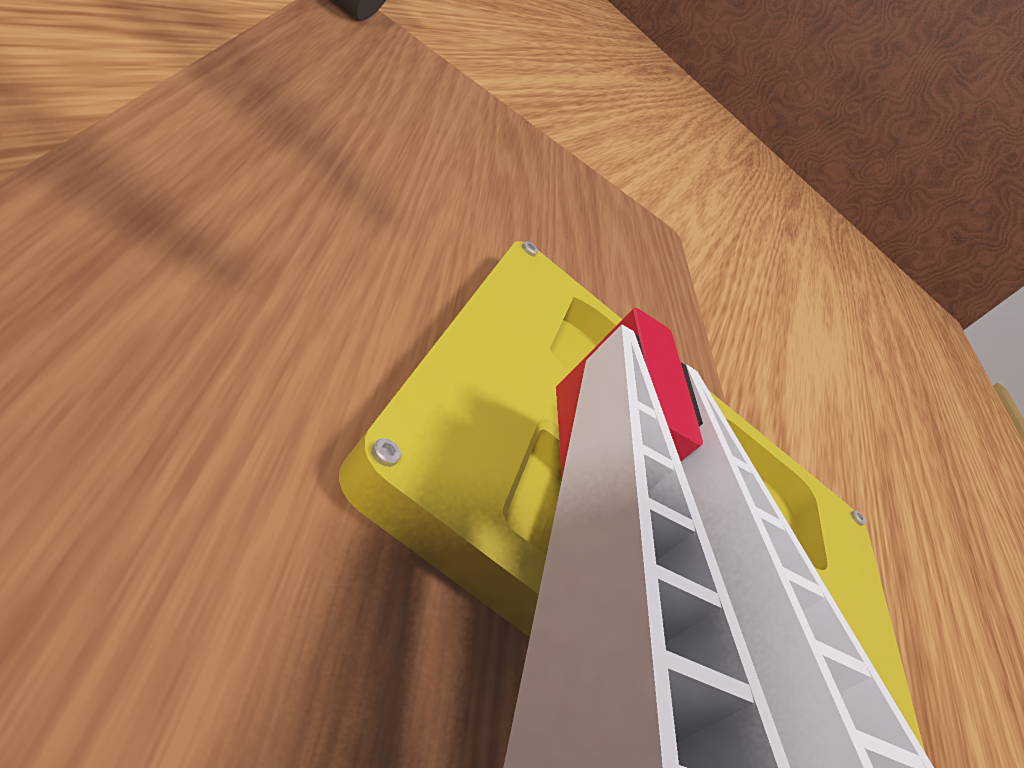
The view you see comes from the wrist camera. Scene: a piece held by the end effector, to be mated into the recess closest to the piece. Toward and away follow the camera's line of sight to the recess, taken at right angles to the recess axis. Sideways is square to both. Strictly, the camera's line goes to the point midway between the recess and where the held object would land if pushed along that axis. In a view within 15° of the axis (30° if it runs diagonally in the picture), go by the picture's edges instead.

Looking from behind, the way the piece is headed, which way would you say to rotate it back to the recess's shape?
Clockwise.

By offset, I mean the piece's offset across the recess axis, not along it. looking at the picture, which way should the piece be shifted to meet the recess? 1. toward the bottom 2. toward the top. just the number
1

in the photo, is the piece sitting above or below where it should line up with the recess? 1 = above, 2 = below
1
